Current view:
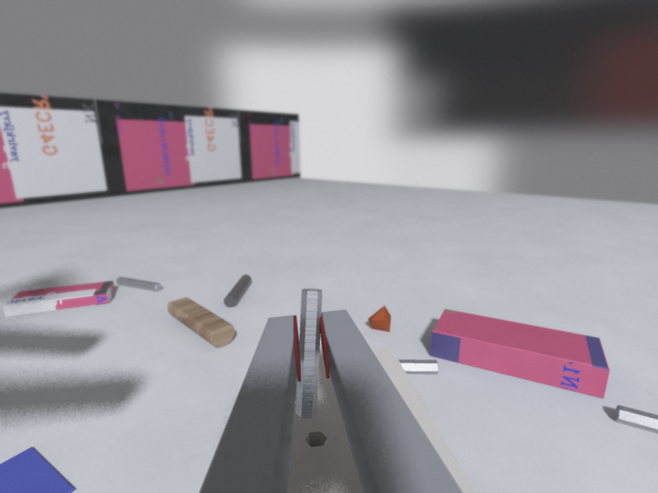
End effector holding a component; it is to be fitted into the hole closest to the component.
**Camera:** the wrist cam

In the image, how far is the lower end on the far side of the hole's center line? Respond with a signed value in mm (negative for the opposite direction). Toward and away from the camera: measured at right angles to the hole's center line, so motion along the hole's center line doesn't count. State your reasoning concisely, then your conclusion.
Lower end at x=306, y=415, hole at x=316, y=438
Gap along the axis ≈ 8.2 mm
Pushed straight in, it lands at x=306, y=434
Its miss has a component of 4.5 px further from the camera
Scale that way ≈ 2.14 px/mm
Offset = 4.5 / 2.14 = 2.1 mm
So: +2.1

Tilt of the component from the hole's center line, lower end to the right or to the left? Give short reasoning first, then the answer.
Lower end at x=306, y=415
30 mm back along its center line: x=310, y=327
If it were straight, that would be at x=304, y=336
The difference has a component of 6.2 px to the right
At about 3.01 px/mm, that's 6.2 / 3.01 = 2.1 mm
Its top leans asin(2.1 / 30) = 4° that way, so its lower end points to the left
So: left

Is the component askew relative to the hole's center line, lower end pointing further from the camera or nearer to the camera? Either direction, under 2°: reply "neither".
nearer

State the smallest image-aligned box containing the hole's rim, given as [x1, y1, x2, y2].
[305, 431, 326, 446]

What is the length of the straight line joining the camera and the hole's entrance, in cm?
14.8 cm

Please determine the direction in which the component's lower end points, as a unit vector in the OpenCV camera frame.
[-0.05, 1.00, -0.02]
